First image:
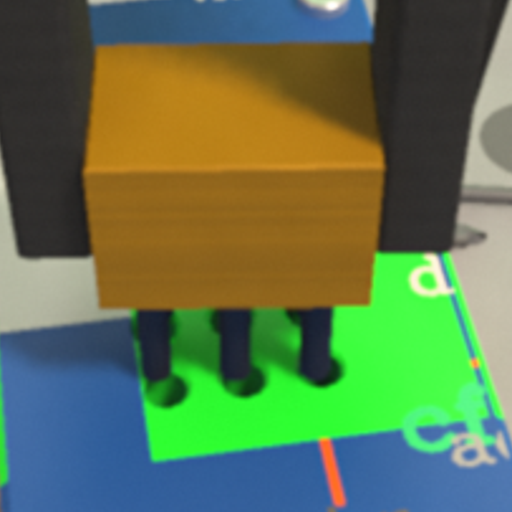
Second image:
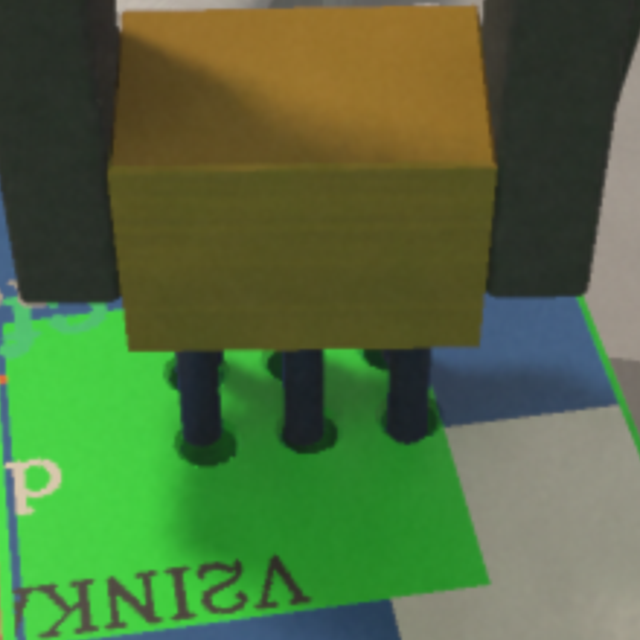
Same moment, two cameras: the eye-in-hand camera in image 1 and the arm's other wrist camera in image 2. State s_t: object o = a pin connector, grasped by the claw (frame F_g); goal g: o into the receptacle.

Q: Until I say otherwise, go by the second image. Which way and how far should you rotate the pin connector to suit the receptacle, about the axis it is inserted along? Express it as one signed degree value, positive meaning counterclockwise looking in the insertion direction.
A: +8.7°
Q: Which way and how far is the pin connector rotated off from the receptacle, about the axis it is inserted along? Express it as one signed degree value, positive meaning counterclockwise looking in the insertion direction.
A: -8.7°
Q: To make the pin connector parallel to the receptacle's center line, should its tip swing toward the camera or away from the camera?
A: toward
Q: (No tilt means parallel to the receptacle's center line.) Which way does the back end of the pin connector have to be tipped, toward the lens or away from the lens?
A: Away from the lens
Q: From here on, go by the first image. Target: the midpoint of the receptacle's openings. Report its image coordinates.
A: (237,346)
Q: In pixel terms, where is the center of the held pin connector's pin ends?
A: (235,339)
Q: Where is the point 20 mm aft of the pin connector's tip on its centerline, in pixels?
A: (233,196)
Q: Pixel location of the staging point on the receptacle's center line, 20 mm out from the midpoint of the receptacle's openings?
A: (237,212)
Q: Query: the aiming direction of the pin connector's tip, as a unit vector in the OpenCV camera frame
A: [0.02, 0.65, 0.76]
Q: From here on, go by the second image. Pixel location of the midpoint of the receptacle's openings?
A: (301,393)
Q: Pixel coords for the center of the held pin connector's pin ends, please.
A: (303,392)
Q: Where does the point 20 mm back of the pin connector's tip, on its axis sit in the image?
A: (301,205)
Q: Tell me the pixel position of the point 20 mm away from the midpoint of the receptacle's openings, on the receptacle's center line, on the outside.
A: (296,197)
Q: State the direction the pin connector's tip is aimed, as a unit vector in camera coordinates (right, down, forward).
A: [0.02, 0.65, 0.76]
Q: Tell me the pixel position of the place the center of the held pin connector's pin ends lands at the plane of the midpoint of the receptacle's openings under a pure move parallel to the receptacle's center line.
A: (303,397)
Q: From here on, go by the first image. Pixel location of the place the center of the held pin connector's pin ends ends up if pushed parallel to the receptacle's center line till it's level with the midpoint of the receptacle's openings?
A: (235,343)
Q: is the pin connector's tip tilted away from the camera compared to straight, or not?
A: no
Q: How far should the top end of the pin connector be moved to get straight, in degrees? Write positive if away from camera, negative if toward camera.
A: -3.3°
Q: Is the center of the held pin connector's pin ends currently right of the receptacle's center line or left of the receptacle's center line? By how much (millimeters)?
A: 0.2 mm left
